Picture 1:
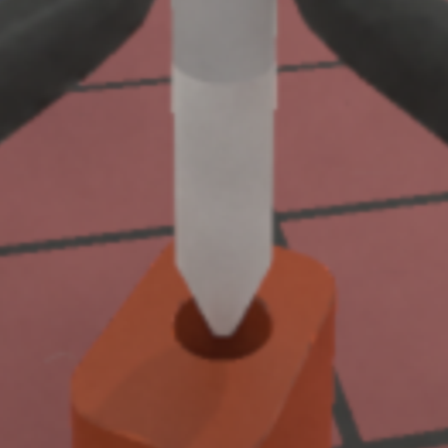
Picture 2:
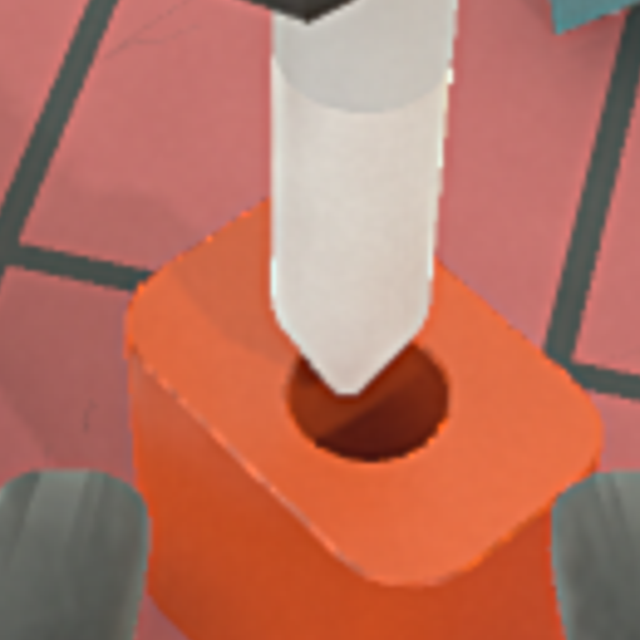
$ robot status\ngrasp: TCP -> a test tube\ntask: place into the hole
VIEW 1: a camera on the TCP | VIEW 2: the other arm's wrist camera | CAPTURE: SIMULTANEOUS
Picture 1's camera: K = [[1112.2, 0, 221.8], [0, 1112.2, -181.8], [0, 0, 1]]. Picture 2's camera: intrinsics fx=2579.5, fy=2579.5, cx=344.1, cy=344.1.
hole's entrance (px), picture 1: [222, 321]
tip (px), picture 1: [223, 326]
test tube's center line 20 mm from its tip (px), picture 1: [223, 192]
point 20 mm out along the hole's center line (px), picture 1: [222, 189]
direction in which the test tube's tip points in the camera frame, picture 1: [0.00, 0.96, 0.29]
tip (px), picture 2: [346, 379]
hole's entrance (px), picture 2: [368, 392]
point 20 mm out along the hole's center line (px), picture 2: [378, 235]
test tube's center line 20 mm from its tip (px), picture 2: [354, 220]
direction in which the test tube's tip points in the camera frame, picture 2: [-0.03, 0.59, 0.80]
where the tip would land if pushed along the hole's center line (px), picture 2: [346, 385]
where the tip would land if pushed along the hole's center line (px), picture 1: [223, 332]
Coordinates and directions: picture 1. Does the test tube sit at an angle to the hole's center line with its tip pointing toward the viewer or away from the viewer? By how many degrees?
0°
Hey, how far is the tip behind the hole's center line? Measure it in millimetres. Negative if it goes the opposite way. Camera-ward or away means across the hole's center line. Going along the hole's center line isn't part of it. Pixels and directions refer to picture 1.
-1.9
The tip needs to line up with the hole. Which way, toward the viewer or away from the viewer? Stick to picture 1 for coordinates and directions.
away
